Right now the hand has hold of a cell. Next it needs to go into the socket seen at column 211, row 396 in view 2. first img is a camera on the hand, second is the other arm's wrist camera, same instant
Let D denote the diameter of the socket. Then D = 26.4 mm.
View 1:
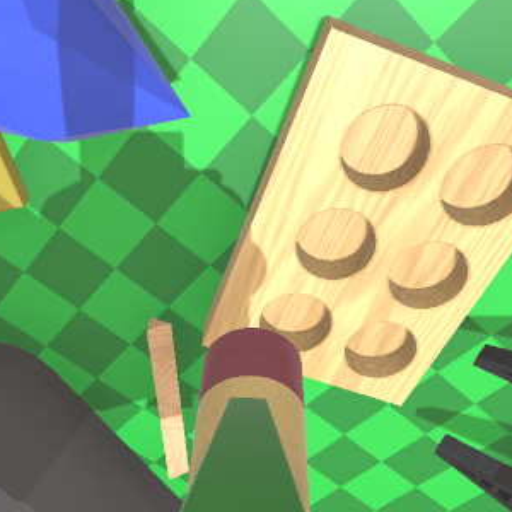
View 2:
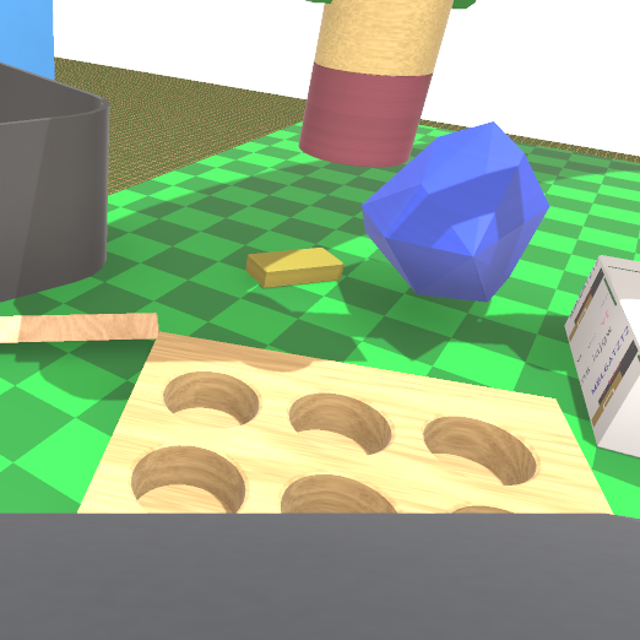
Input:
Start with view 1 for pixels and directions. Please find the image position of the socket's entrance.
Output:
(295,325)
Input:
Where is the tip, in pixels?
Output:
(252,366)
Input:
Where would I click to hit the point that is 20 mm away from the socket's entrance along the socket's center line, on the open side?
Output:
(297,359)
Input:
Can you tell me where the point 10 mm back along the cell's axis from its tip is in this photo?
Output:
(251,391)
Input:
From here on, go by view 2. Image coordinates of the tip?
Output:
(352,152)
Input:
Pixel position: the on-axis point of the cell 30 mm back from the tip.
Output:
(384,11)
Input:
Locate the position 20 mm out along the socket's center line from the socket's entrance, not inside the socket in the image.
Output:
(220,333)
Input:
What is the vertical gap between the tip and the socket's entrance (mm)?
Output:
62.0 mm
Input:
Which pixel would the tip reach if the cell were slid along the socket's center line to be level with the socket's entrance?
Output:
(303,364)
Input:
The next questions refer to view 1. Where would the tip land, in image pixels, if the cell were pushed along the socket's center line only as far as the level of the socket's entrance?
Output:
(256,250)
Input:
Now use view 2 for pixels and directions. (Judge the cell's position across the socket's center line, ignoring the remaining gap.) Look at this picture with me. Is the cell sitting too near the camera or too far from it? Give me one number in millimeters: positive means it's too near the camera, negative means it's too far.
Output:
-24.6 mm
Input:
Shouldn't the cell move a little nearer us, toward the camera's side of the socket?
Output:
Yes
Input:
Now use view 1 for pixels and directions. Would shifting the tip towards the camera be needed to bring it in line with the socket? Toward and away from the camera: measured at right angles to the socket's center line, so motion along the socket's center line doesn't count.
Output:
No
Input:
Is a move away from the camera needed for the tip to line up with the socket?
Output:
Yes
